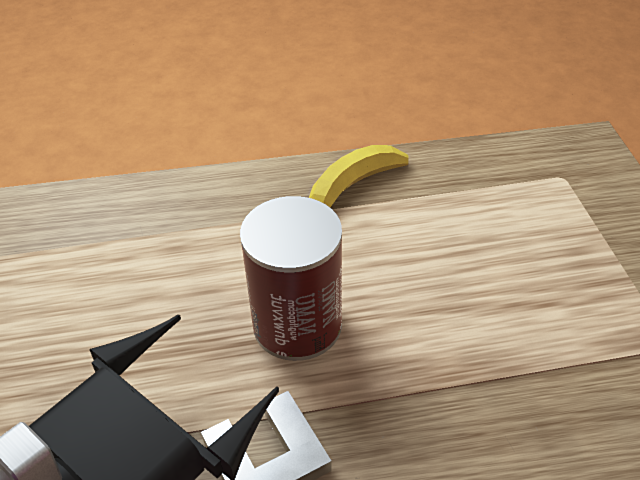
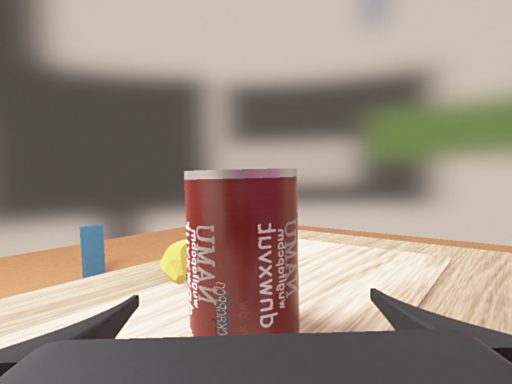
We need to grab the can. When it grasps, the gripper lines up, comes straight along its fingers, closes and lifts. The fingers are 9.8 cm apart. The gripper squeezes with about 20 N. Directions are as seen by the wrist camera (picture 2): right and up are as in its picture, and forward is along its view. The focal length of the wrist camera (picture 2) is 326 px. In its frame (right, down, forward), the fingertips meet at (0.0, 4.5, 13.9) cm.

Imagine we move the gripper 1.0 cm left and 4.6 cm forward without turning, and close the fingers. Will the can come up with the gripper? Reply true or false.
false

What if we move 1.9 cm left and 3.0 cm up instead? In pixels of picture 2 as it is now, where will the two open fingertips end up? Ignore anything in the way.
(94, 228) and (324, 222)

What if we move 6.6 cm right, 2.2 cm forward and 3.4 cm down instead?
(290, 353) and (487, 347)
